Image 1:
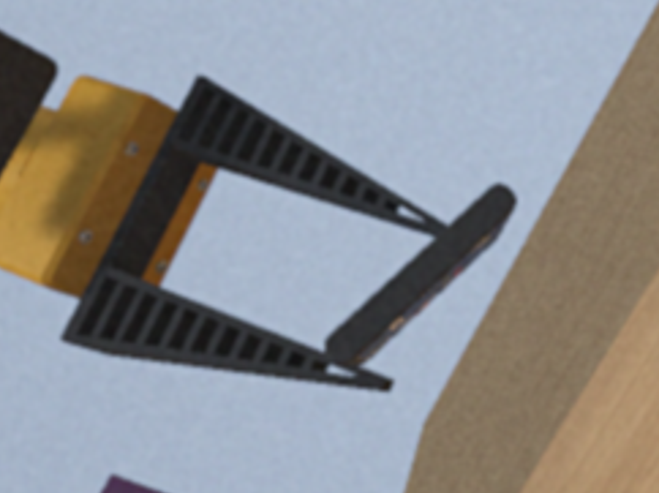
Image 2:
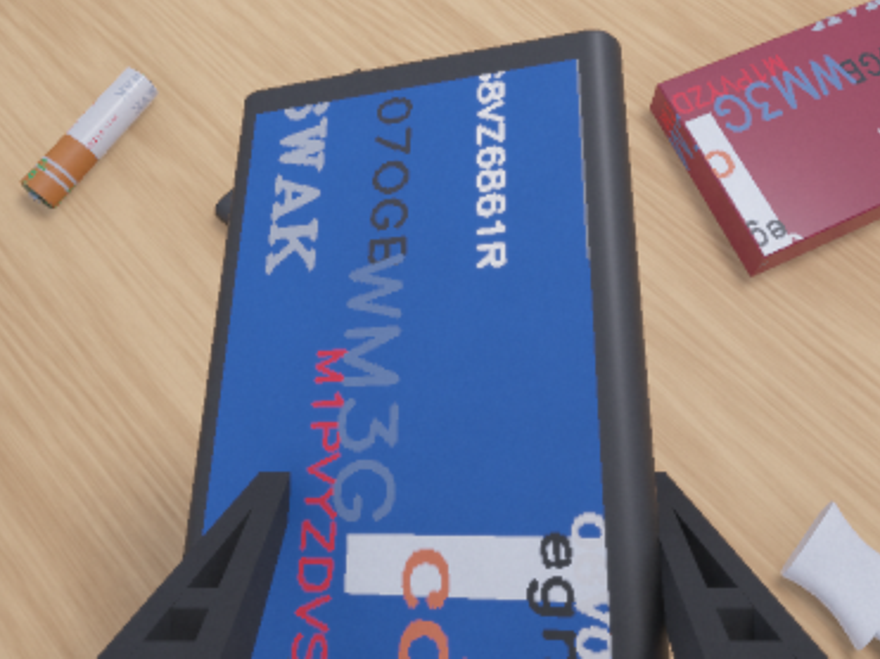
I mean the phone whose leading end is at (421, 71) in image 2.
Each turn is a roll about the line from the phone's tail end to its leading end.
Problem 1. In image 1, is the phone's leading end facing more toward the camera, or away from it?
Toward
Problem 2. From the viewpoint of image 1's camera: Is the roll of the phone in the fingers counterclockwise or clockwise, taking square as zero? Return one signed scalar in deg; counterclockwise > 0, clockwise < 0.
-25
